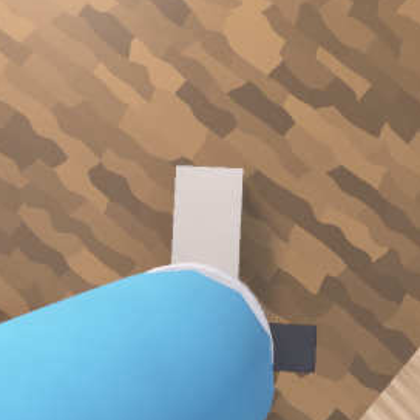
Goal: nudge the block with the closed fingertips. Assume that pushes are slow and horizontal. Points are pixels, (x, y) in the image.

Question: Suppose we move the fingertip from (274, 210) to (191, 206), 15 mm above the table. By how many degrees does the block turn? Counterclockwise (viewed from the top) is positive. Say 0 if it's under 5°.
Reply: 35
